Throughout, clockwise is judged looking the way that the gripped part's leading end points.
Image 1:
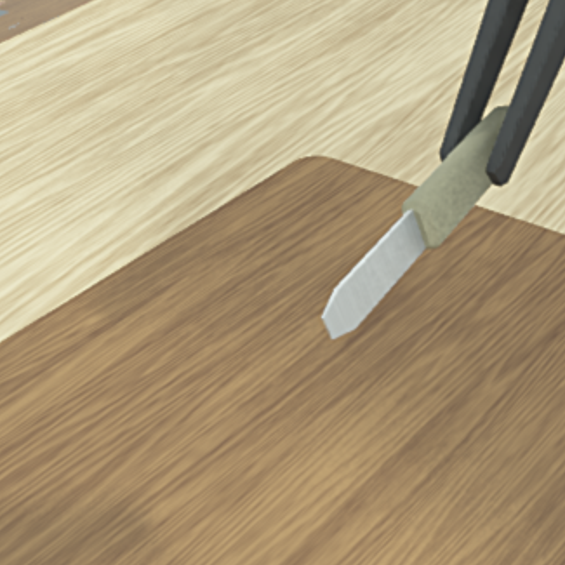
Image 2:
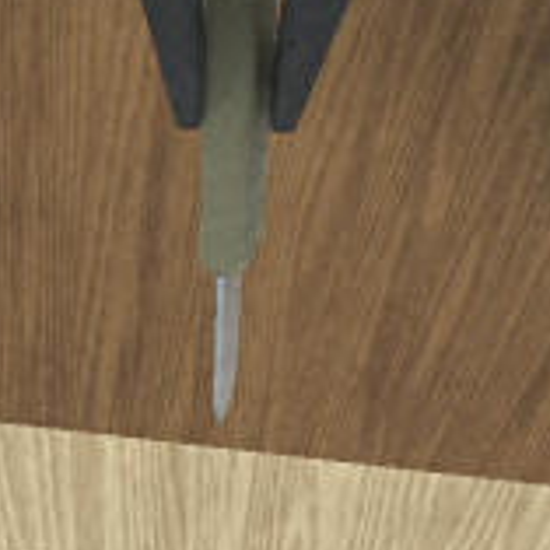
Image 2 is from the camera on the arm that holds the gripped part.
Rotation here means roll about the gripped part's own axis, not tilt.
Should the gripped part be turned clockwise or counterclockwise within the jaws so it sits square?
Counterclockwise
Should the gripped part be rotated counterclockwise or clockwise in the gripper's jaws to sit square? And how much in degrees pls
Counterclockwise, 17°
